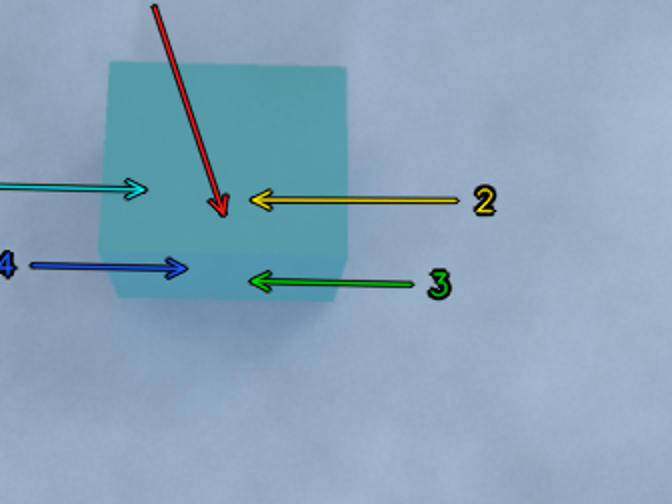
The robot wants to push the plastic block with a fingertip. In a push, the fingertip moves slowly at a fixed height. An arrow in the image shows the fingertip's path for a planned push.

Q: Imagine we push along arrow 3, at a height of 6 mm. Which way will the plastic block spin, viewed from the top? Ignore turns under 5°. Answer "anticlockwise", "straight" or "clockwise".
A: clockwise
